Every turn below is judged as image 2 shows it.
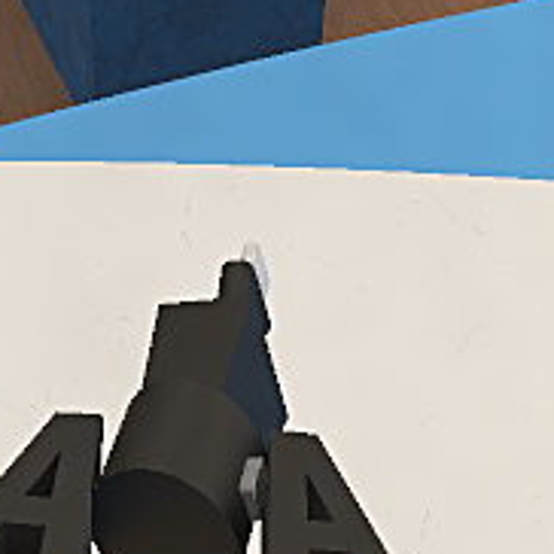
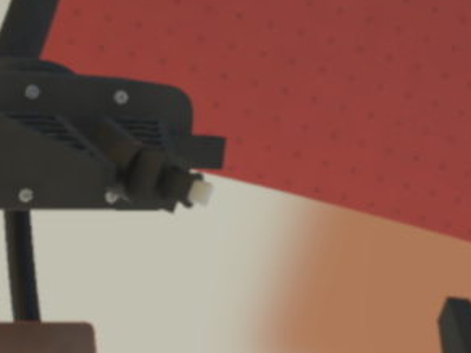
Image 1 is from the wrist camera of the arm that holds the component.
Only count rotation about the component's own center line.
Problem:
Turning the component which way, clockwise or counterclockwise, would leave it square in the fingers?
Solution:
counterclockwise
